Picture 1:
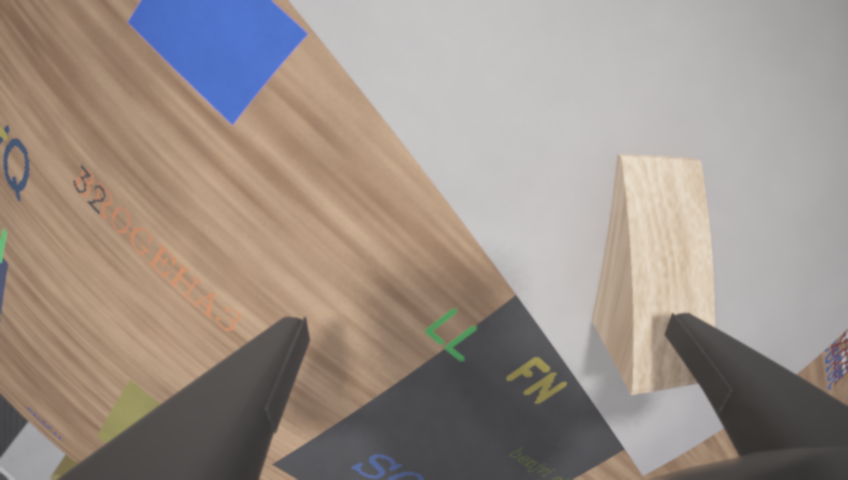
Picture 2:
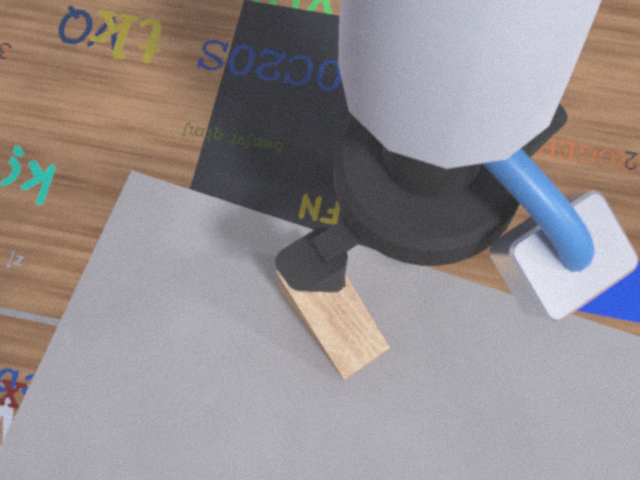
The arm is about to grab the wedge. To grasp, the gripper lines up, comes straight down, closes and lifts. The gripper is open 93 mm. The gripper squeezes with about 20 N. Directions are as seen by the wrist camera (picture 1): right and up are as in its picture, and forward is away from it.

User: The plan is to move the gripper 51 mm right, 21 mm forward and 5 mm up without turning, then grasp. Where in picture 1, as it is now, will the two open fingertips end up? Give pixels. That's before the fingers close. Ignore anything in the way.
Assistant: (502, 295) and (748, 286)

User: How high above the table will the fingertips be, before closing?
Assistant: 15 mm

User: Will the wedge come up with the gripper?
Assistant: Yes
